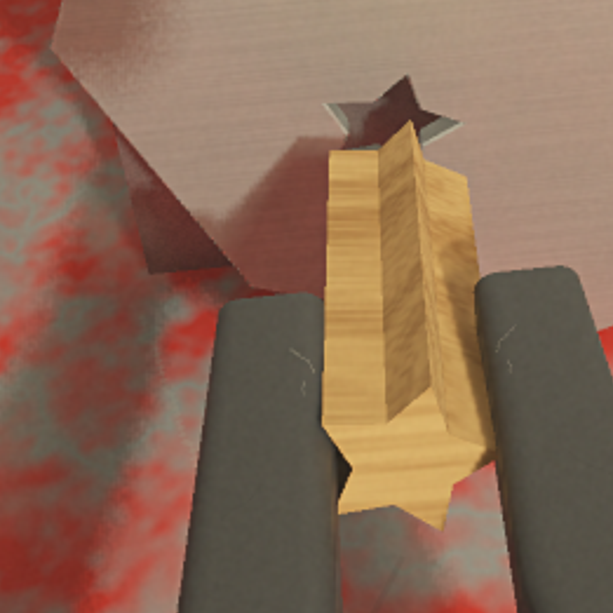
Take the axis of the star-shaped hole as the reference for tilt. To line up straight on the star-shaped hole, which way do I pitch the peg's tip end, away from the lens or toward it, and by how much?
Toward the lens, 12.3°
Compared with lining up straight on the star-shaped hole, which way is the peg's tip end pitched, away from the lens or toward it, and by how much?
Away from the lens, 12.3°
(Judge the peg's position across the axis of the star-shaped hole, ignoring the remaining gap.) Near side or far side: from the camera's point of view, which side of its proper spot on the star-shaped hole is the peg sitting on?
Near side
